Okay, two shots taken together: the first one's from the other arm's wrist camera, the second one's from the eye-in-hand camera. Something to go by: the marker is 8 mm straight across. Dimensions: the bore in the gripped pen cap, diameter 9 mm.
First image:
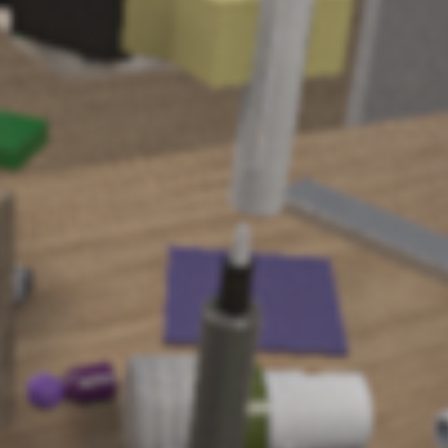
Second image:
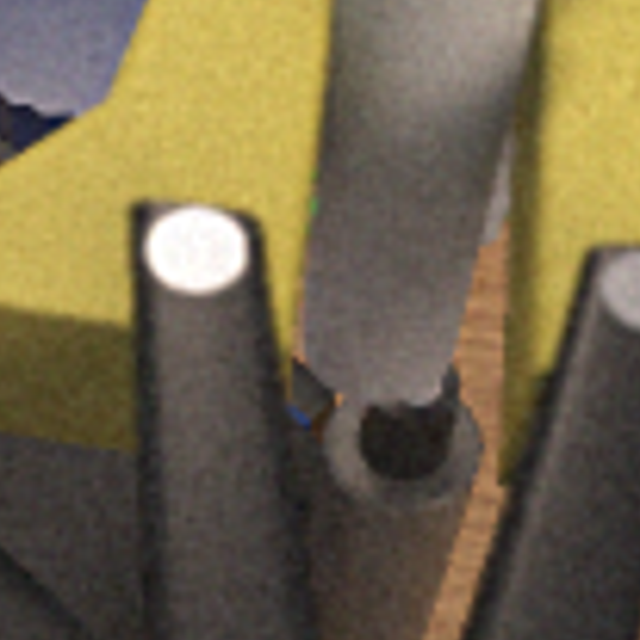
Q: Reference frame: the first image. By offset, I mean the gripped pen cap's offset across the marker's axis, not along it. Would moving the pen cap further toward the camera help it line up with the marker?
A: Yes
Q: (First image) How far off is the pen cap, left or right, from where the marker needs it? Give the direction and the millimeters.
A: 1.9 mm right
